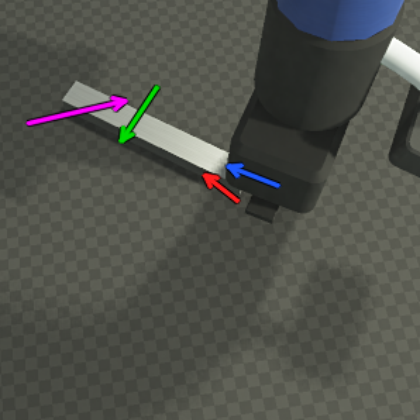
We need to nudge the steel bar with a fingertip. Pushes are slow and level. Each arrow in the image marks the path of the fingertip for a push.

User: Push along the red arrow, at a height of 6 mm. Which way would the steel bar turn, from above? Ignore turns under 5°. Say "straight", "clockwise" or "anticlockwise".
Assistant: straight
